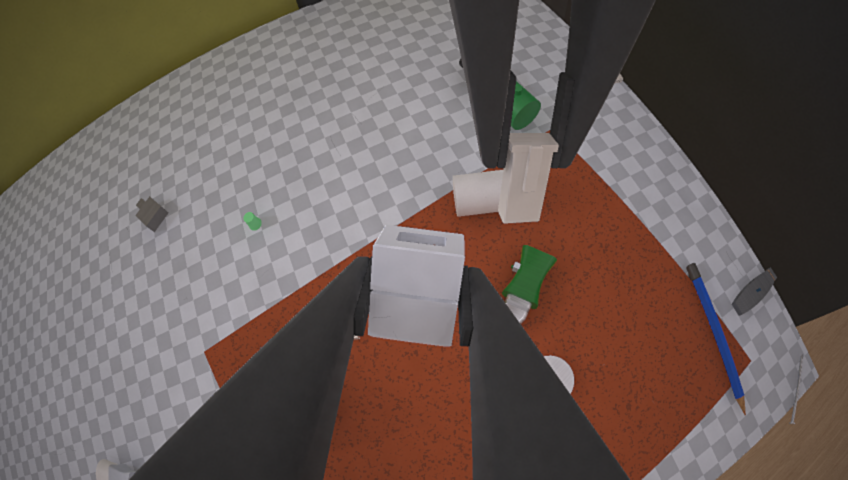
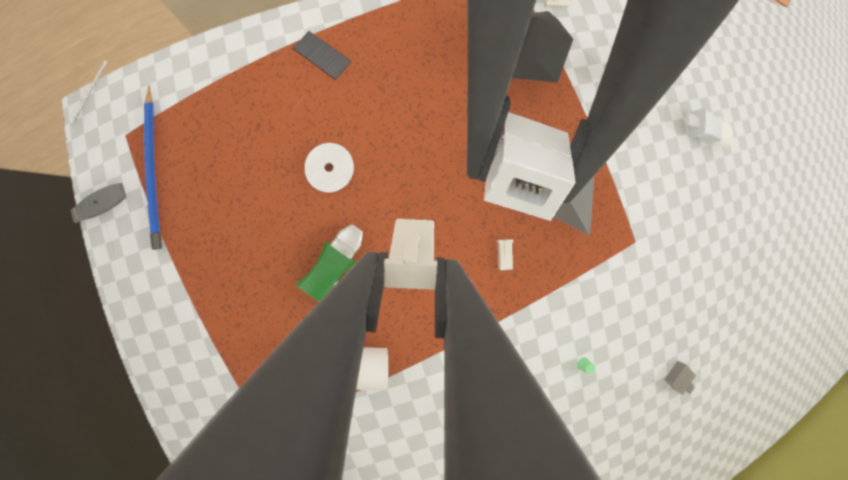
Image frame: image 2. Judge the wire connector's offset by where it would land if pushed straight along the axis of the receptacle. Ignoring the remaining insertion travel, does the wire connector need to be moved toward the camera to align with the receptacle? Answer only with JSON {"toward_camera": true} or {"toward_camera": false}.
{"toward_camera": true}

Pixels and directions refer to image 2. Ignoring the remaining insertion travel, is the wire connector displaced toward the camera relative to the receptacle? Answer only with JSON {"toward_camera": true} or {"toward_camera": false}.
{"toward_camera": false}

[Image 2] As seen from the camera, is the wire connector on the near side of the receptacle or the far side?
far

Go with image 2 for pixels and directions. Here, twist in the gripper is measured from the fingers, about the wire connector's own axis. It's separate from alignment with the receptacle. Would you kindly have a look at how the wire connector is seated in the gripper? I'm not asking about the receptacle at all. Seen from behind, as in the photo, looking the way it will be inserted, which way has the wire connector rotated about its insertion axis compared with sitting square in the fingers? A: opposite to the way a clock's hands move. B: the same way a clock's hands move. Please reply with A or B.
A

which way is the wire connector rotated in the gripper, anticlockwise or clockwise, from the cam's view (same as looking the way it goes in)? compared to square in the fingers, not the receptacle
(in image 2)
anticlockwise

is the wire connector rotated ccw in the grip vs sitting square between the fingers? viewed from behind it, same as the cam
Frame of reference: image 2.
yes

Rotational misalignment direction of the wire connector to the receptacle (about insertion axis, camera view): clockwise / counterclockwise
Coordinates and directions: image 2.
counterclockwise

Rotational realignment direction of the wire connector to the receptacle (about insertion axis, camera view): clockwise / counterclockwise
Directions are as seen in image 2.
clockwise

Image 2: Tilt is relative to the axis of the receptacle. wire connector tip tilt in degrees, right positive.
-7

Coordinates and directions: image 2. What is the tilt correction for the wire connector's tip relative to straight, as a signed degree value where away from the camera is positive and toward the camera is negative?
-21°

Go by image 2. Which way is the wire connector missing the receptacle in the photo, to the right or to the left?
It's missing it to the left.

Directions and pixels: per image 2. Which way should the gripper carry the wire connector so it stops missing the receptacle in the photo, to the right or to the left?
It should carry it to the right.
